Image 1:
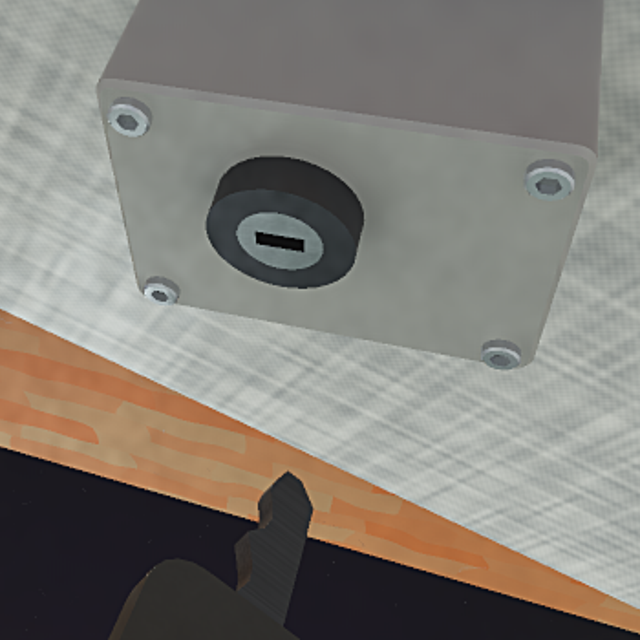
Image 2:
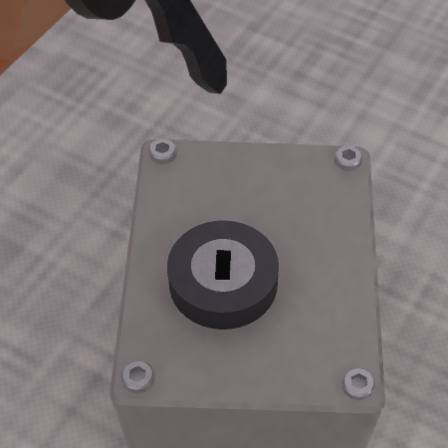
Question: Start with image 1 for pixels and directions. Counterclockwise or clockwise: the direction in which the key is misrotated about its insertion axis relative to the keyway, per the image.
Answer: clockwise
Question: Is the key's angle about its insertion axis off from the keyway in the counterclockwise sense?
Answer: No.
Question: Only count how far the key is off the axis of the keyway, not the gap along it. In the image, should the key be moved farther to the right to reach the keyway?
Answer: No
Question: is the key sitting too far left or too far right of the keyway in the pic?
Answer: too far right
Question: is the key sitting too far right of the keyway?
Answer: yes
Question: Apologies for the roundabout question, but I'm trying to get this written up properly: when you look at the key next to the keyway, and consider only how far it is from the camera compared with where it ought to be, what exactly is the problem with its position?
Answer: It's too close to the camera
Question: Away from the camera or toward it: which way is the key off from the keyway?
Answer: toward
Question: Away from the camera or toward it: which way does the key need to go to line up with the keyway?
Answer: away
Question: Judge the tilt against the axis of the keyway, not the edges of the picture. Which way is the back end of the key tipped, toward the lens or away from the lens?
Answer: Toward the lens
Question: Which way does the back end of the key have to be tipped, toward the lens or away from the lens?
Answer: Away from the lens
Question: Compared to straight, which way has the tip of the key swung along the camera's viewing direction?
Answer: Away from the camera
